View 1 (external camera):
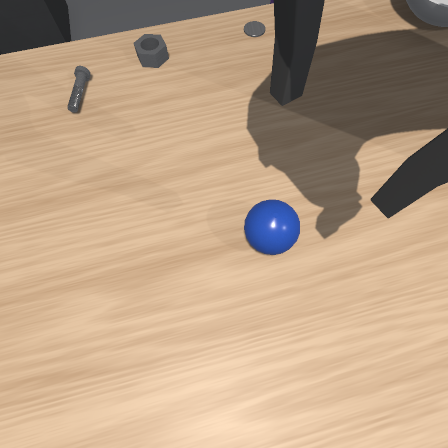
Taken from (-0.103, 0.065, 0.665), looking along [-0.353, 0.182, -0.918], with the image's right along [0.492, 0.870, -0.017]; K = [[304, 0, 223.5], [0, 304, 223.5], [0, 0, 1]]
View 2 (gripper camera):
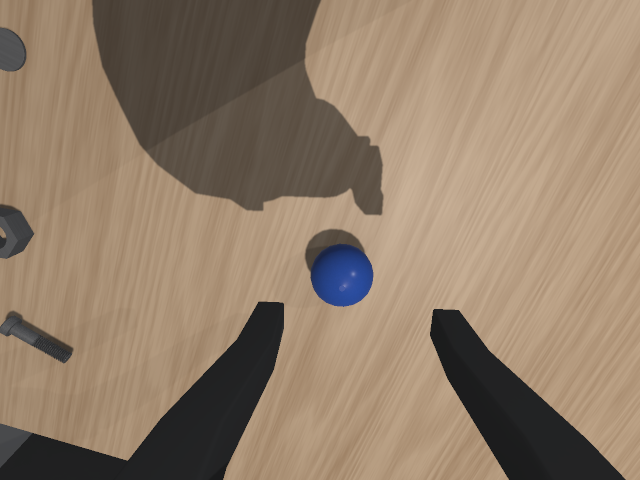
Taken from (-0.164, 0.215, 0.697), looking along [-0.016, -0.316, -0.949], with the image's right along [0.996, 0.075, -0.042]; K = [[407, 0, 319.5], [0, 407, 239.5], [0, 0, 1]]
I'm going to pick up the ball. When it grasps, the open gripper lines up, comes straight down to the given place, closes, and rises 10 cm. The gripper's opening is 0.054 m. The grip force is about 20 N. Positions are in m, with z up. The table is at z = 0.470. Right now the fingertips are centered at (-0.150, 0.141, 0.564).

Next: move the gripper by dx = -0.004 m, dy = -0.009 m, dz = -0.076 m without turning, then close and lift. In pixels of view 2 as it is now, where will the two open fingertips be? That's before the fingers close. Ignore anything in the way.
(293, 262) and (391, 266)

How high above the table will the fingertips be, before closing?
0.018 m

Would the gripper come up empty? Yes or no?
No

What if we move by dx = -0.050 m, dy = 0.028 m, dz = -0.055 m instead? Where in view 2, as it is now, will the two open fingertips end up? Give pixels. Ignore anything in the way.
(197, 198) and (310, 202)

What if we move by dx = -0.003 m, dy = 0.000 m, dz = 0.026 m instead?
(265, 356) and (441, 364)
